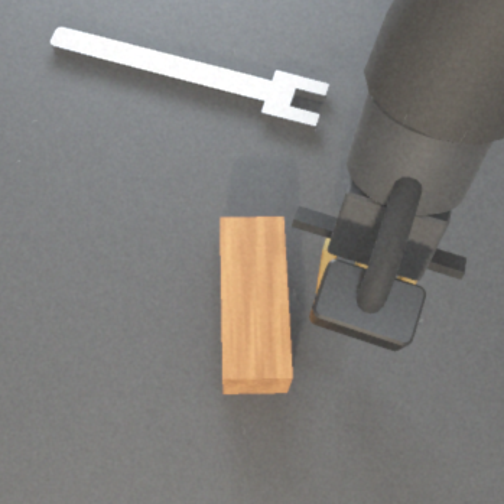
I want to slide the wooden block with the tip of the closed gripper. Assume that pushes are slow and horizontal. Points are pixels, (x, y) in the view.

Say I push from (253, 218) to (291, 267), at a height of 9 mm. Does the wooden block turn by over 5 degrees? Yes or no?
Yes
